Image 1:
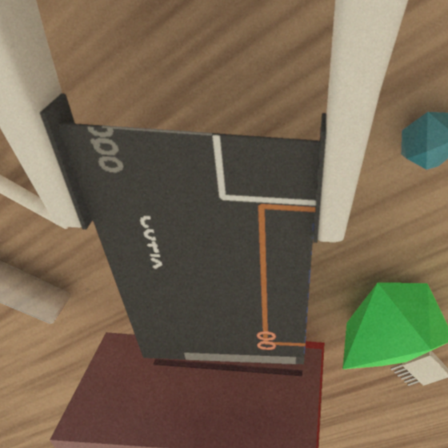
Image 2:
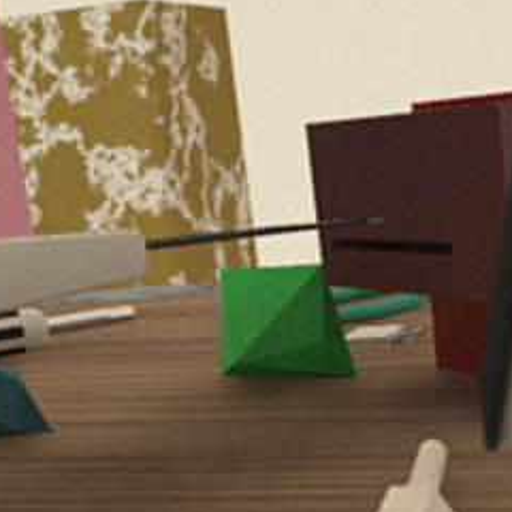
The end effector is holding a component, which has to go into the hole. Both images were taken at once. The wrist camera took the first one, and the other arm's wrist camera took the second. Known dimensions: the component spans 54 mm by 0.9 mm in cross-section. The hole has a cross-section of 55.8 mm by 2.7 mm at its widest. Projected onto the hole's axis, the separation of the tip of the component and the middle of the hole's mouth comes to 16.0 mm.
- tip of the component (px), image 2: [325, 223]
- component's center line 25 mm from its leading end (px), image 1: [218, 314]

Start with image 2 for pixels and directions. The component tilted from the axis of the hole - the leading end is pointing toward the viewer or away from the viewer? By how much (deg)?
0 deg
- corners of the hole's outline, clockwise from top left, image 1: [155, 358], [302, 370], [302, 376], [152, 364]

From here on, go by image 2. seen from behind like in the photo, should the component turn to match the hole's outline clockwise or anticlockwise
clockwise

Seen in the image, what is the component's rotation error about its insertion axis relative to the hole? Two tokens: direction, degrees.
anticlockwise 3
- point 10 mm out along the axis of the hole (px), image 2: [352, 251]

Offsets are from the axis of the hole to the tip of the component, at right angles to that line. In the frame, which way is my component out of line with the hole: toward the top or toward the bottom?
top

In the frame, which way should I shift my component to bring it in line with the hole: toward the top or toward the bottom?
bottom

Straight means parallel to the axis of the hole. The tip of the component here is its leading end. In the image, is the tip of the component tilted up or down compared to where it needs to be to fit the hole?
down

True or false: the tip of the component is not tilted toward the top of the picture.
True
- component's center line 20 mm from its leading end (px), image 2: [251, 232]
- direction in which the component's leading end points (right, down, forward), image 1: [-0.08, 0.73, 0.68]
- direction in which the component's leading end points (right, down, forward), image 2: [0.84, -0.19, 0.50]
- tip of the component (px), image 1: [224, 360]
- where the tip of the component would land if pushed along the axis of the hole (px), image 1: [228, 385]
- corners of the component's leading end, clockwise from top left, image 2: [276, 225], [380, 217], [380, 221], [277, 228]
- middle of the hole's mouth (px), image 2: [387, 246]
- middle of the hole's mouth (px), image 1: [228, 367]
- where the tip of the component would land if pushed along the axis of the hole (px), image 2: [381, 215]
